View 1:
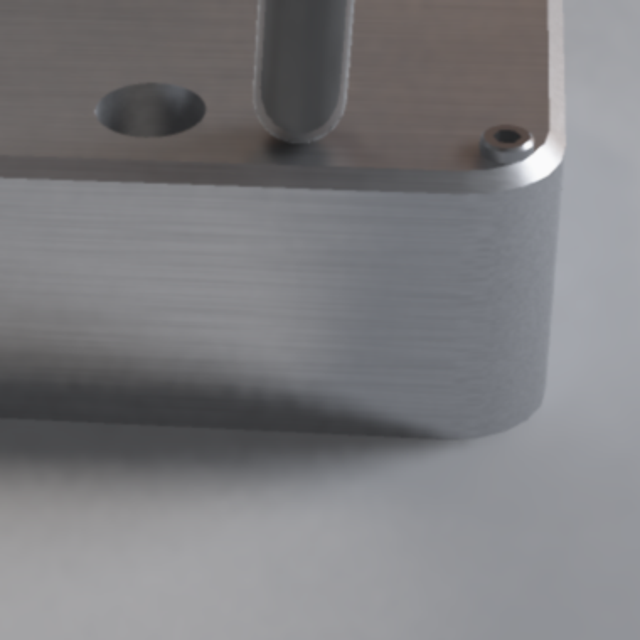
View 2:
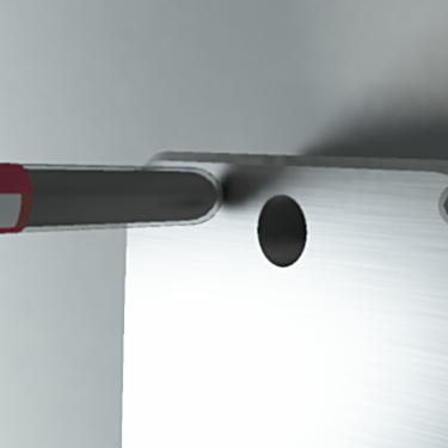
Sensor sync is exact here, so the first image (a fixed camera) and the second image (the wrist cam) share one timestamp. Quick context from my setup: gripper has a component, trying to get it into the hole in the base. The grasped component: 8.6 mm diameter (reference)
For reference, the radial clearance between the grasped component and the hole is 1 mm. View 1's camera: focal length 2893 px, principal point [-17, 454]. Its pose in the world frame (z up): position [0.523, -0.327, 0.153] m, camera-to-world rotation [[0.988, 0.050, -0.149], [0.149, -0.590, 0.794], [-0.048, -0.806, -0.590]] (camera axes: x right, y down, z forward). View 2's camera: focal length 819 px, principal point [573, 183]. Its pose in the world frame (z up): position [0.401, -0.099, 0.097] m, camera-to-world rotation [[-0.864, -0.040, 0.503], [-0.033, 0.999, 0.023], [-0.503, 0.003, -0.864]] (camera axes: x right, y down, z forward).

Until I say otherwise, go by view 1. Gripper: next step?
Swing the component's tail end 2 degrees left, pivoting on its tip. Shift the component 13.7 mm left and 5.5 mm farther from the camera. Then push it straight in.
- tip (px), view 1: [297, 136]
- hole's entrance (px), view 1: [150, 109]
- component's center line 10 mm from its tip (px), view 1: [303, 40]
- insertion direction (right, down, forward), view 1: [0.05, 0.81, 0.59]
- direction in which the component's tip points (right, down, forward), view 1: [0.01, 0.80, 0.60]
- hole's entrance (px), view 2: [281, 231]
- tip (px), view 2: [217, 195]
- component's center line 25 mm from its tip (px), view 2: [36, 197]
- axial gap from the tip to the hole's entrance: 0.2 mm
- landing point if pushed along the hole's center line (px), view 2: [218, 195]
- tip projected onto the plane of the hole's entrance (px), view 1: [297, 138]
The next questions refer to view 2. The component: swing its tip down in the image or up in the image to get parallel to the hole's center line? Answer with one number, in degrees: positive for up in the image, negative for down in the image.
0
